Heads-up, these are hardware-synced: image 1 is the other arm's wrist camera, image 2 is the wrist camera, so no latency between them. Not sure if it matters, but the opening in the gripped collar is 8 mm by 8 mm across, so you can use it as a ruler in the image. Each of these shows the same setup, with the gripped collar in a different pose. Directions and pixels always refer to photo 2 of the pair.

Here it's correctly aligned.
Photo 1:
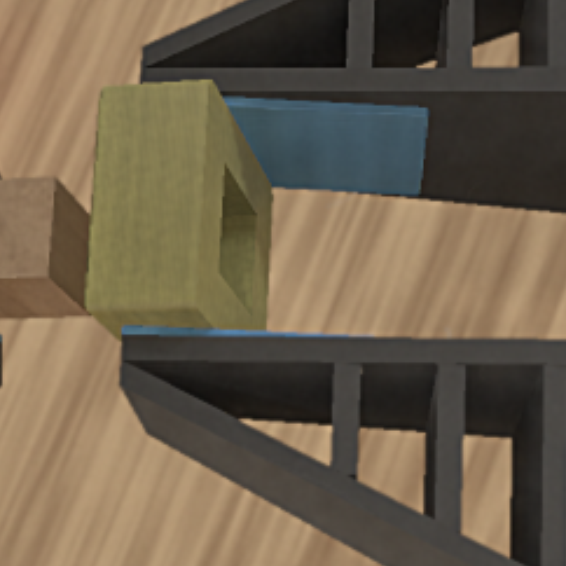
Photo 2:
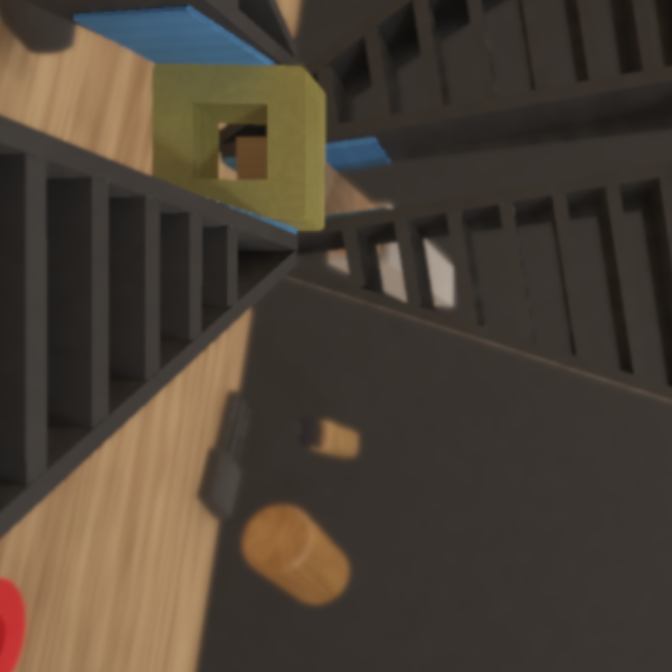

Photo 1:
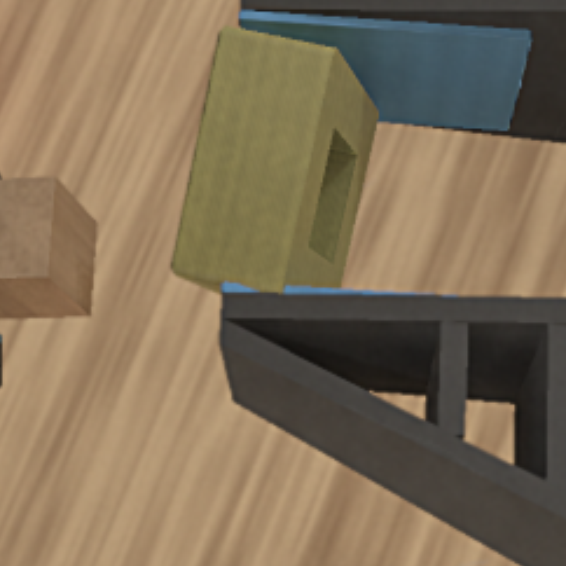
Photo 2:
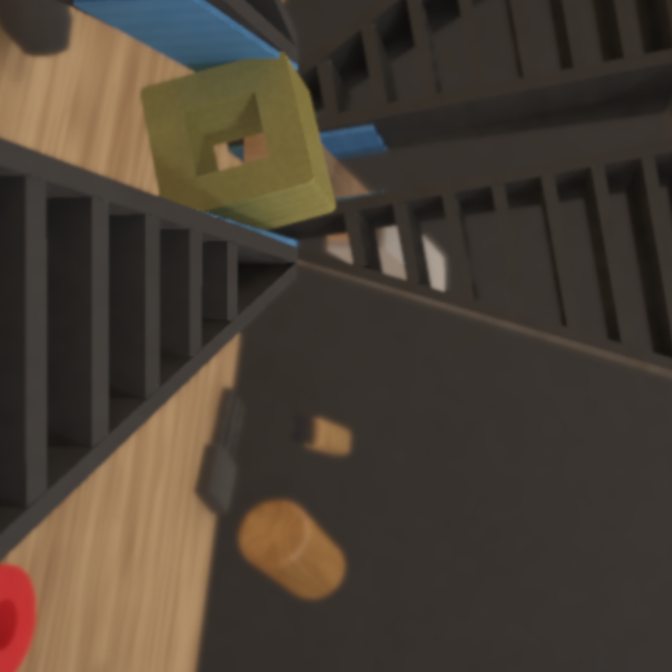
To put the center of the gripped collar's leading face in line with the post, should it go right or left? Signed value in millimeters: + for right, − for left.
-1.4
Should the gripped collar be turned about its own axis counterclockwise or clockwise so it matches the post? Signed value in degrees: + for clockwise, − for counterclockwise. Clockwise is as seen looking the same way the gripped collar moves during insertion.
+15
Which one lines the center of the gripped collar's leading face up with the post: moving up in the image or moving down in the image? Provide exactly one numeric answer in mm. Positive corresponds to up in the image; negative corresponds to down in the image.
+4.3
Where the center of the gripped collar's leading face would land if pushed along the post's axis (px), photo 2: [285, 189]

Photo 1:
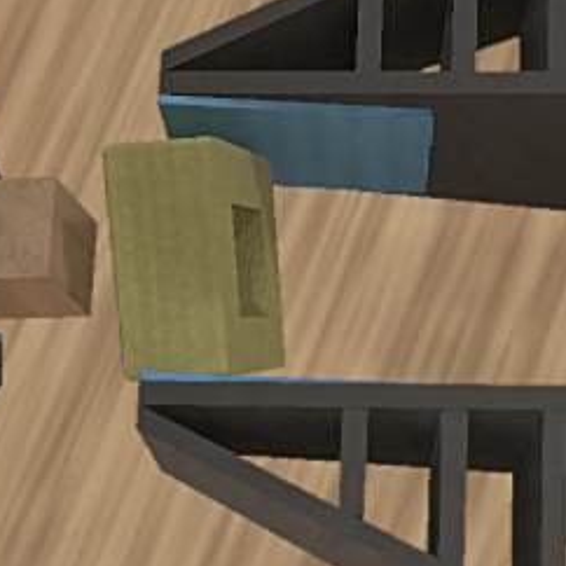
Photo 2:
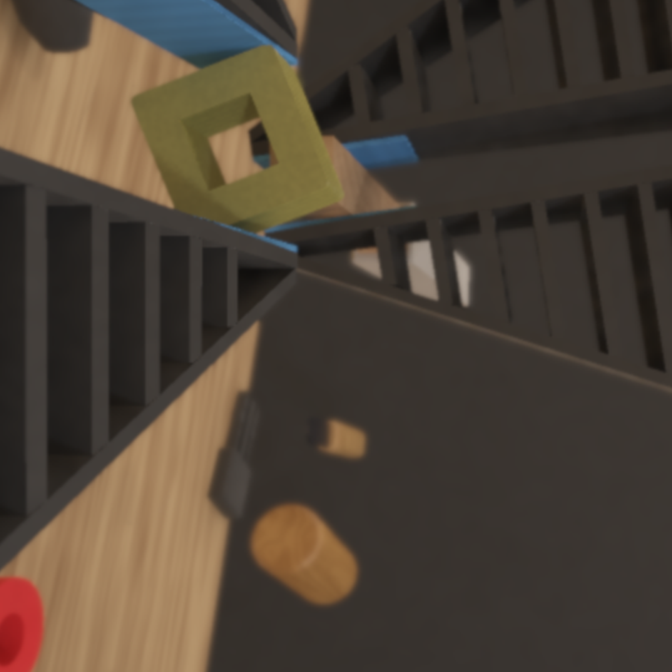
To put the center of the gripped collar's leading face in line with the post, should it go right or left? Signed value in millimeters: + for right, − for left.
+4.1
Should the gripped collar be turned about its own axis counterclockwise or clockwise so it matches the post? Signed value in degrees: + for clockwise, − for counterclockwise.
+22
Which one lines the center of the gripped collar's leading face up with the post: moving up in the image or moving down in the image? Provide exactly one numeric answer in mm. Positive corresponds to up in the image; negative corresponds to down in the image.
+0.1
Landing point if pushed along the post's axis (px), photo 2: [267, 167]

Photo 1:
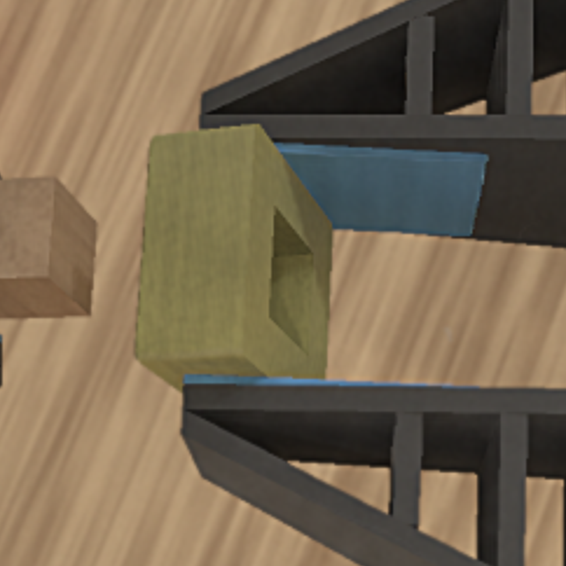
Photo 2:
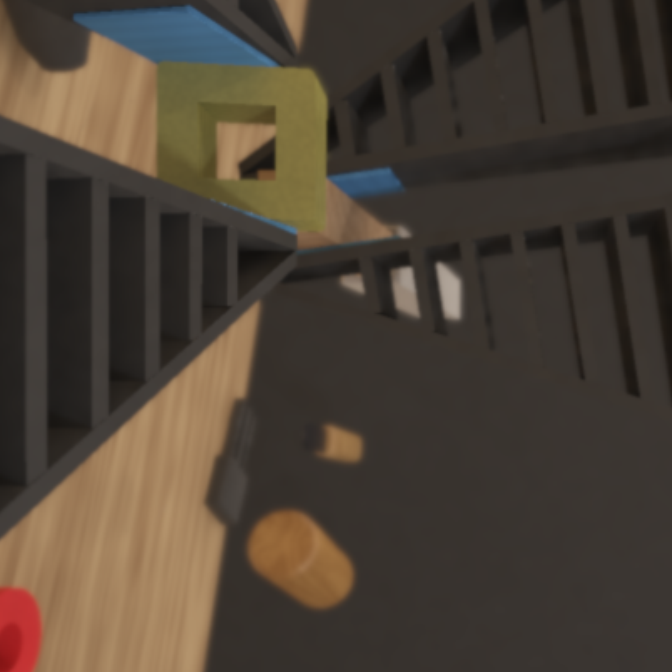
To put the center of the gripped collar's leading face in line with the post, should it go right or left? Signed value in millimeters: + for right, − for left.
+1.3
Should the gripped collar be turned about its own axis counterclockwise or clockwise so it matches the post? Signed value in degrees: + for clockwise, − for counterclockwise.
0
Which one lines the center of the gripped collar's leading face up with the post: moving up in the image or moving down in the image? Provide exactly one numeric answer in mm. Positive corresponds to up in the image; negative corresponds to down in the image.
-3.1
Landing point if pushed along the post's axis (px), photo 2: [277, 176]

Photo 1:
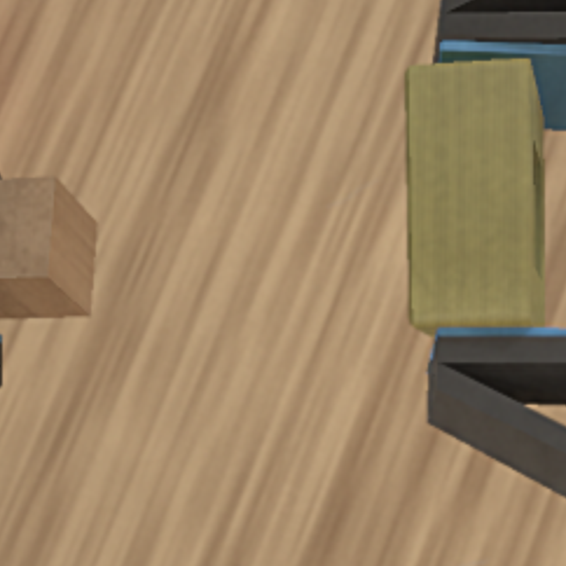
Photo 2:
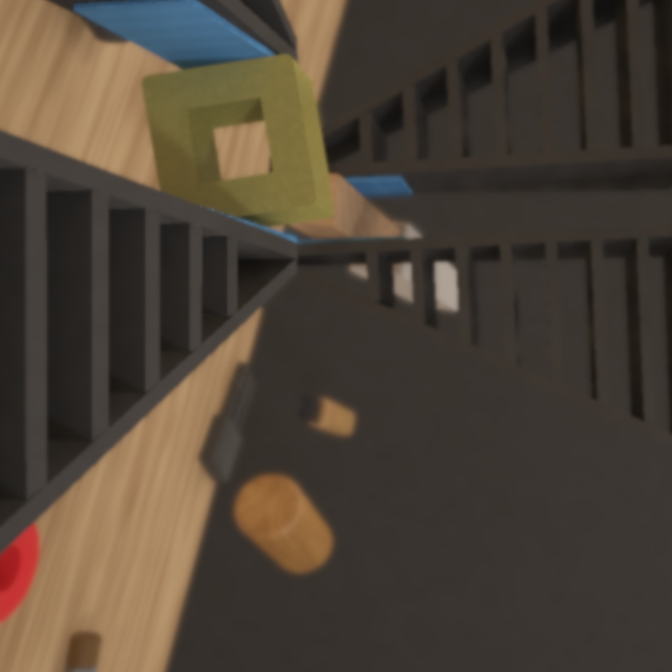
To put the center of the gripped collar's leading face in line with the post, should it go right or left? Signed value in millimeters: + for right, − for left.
-1.0
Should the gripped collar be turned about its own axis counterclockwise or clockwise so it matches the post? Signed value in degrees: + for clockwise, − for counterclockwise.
+16
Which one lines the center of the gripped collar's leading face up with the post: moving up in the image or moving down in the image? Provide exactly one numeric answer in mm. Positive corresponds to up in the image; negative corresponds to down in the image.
+0.8
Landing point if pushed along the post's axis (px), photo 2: [316, 203]
